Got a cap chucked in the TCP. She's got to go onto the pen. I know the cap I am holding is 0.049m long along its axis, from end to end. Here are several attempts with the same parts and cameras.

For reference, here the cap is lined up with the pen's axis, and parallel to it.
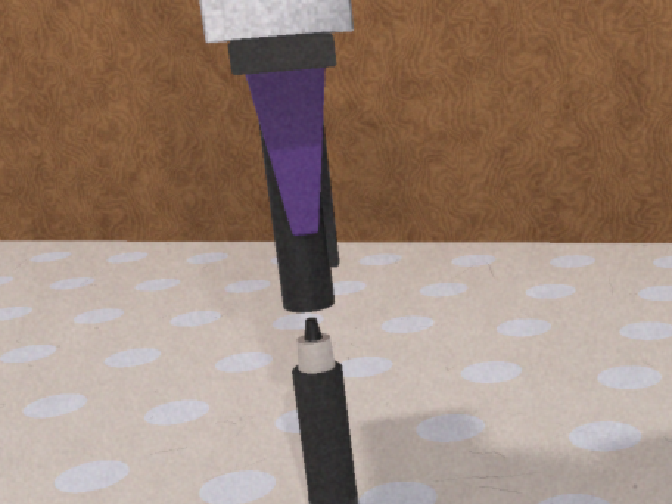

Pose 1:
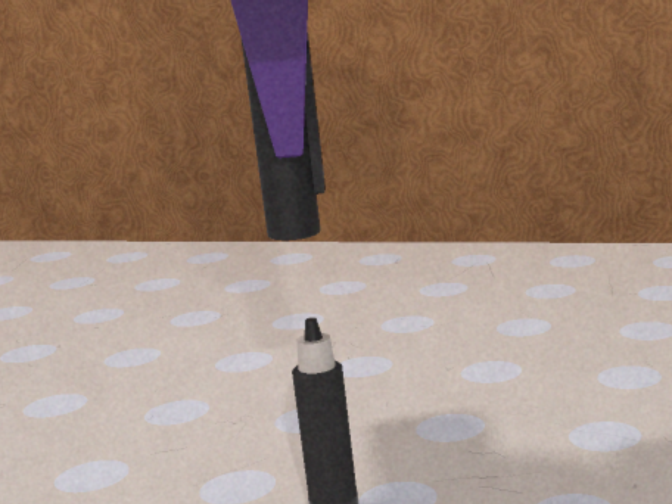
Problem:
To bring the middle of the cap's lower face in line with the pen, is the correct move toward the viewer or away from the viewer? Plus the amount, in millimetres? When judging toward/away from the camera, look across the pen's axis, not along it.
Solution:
away, 1.5 mm
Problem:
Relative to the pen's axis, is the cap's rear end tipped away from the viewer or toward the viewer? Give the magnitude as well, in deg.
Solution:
toward, 1°
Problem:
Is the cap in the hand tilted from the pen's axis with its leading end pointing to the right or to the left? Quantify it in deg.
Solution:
0°
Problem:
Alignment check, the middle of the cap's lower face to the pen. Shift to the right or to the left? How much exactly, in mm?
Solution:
right, 1.5 mm
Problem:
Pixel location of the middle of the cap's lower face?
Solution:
[294, 233]
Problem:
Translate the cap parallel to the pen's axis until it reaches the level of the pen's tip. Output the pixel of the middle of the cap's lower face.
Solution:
[305, 321]

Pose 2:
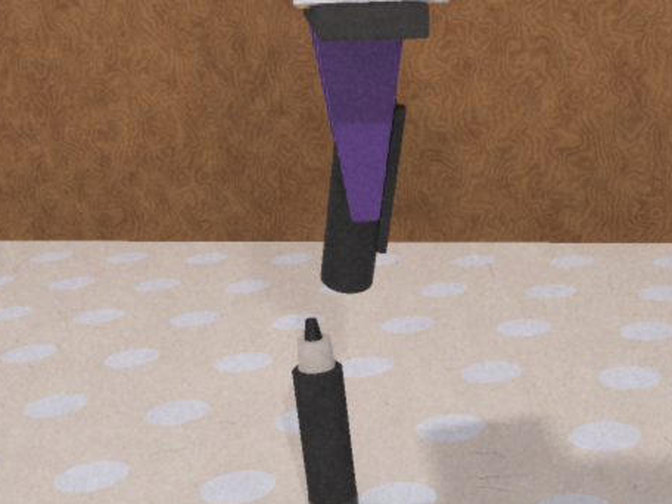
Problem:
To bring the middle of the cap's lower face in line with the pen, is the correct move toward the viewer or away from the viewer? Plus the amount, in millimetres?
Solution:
away, 3.6 mm
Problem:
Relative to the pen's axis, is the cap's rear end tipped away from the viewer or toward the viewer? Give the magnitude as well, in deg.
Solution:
toward, 18°
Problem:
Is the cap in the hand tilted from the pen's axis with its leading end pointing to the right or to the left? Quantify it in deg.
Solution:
left, 11°
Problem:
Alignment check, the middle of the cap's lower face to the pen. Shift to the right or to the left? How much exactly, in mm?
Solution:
left, 10.2 mm
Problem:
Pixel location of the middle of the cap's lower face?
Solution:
[346, 279]
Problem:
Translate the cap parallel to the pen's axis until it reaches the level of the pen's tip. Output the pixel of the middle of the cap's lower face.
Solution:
[350, 318]

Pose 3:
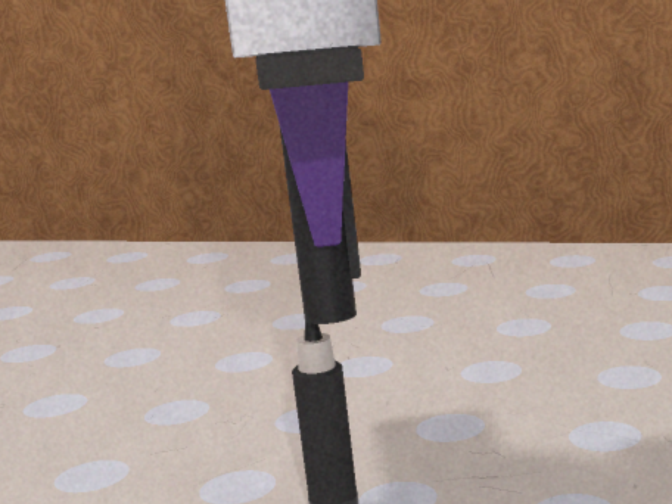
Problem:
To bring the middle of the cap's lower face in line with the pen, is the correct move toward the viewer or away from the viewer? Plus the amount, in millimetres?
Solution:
away, 4.1 mm
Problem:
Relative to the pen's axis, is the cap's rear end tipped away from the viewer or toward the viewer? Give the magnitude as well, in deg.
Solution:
away, 4°
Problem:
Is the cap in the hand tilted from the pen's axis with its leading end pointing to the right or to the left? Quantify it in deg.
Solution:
0°
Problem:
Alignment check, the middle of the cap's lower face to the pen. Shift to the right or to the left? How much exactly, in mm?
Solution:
left, 5.1 mm
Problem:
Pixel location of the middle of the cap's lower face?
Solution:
[330, 317]
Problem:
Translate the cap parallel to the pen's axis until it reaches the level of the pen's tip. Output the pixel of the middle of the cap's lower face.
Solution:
[331, 321]

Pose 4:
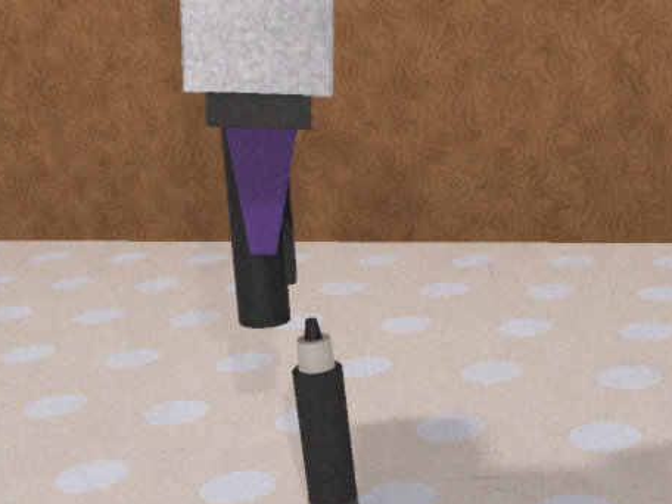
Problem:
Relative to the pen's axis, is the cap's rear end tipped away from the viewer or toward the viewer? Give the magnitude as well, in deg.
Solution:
away, 2°
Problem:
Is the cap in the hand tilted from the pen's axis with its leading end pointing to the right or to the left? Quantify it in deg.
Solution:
left, 3°
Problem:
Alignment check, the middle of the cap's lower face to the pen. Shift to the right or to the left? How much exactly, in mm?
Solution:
right, 11.8 mm
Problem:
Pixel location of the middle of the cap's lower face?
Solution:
[264, 321]
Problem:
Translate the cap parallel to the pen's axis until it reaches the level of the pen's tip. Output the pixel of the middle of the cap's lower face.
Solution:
[265, 323]

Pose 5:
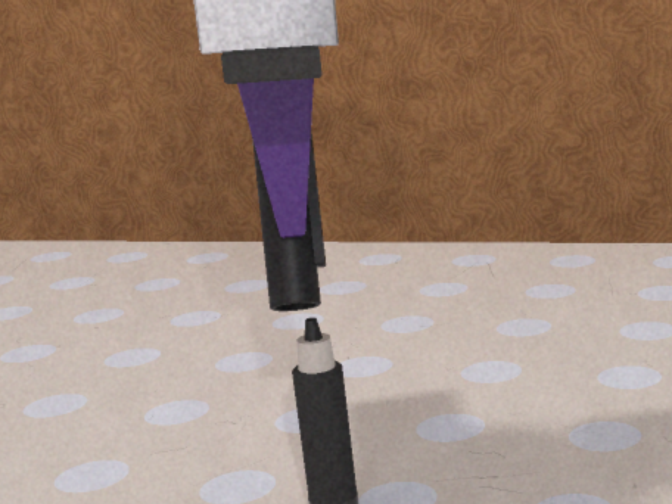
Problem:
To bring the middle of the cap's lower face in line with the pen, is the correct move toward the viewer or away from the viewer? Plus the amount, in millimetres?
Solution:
toward, 3.0 mm
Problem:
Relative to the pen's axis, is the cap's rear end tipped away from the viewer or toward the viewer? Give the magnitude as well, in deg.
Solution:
away, 26°
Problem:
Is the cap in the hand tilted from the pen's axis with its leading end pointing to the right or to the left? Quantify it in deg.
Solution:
left, 1°
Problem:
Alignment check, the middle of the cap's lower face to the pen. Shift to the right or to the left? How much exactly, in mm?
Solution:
right, 3.5 mm
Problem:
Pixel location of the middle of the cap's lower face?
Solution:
[295, 306]
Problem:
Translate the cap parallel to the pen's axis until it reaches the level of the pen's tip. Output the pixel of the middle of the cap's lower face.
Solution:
[297, 317]

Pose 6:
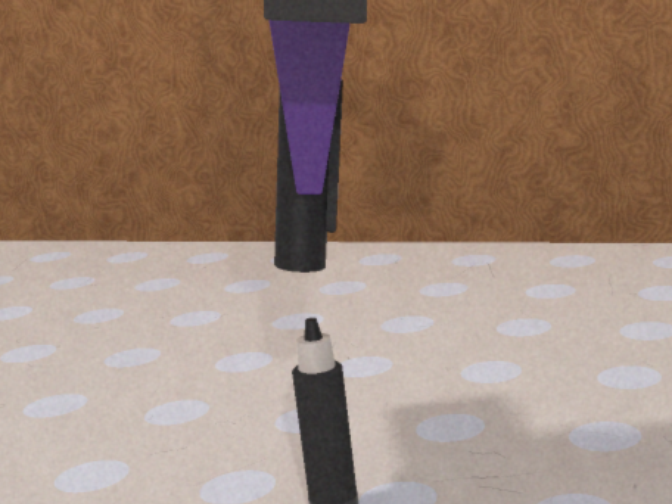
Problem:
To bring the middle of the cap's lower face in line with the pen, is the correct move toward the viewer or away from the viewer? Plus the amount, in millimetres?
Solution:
toward, 6.7 mm
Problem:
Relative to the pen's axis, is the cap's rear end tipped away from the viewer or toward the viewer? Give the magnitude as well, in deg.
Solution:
away, 2°
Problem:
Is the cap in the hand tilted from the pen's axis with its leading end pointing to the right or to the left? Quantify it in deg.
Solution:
left, 9°
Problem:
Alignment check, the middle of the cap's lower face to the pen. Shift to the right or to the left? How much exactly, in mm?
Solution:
right, 1.1 mm
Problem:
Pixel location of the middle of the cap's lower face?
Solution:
[300, 266]
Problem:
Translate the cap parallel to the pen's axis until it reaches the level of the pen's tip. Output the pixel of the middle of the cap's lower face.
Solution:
[305, 312]

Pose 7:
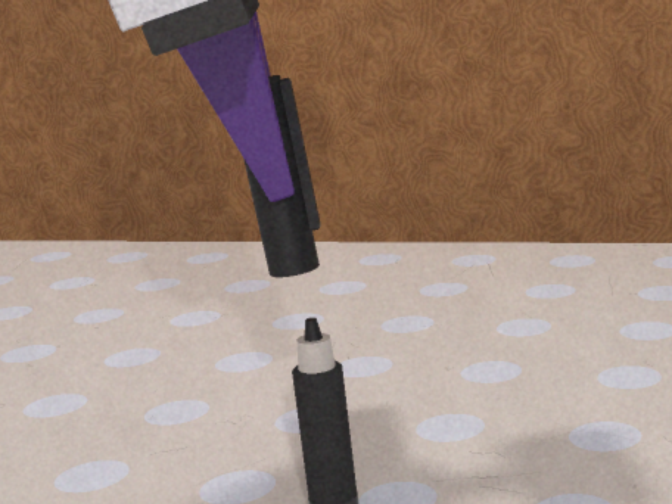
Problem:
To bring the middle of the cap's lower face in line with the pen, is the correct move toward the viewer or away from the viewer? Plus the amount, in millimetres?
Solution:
toward, 8.0 mm
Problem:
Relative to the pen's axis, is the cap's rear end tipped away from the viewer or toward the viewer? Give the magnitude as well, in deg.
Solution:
away, 2°
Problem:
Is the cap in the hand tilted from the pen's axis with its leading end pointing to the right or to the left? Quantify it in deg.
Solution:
right, 5°
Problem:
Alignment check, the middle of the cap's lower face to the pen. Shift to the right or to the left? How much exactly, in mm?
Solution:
right, 2.6 mm
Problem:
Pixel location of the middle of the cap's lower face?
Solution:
[294, 270]
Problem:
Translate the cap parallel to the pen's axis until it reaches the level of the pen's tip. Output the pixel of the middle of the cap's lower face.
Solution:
[300, 311]
